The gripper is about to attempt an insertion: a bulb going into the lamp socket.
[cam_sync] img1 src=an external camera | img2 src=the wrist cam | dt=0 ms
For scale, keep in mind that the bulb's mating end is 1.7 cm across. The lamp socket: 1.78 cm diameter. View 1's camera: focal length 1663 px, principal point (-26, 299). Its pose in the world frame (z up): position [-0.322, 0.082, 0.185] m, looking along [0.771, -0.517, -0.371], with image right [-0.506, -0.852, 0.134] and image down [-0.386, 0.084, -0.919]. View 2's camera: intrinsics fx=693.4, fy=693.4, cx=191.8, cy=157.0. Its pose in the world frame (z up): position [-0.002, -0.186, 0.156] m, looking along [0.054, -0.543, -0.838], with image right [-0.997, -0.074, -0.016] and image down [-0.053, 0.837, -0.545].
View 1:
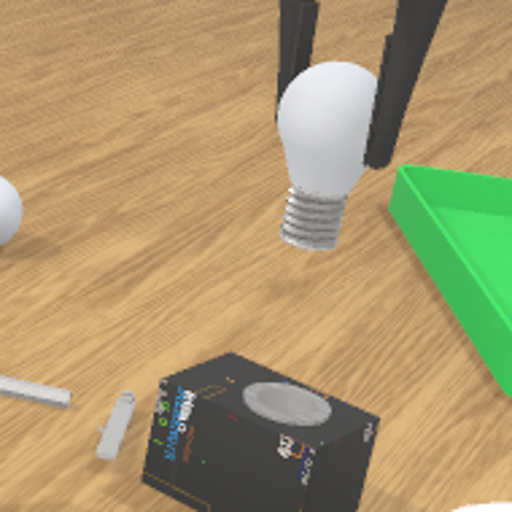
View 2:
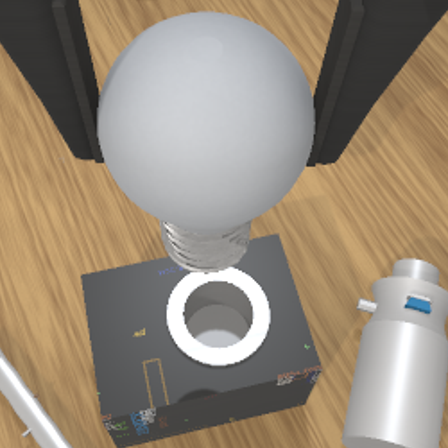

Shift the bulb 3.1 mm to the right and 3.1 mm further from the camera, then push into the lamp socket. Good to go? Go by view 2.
Yes. It's already straight, so go ahead.
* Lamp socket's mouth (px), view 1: (287, 401)
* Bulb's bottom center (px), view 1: (307, 241)
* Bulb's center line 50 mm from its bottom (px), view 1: (345, 70)
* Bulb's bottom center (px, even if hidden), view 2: (205, 234)
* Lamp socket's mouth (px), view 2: (218, 313)
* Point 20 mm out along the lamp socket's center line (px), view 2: (219, 282)
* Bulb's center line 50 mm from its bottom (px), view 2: (205, 59)
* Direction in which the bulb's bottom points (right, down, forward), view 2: [0.02, 0.55, 0.84]
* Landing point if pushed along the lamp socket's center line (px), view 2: (205, 325)
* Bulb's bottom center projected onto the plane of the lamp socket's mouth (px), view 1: (272, 398)
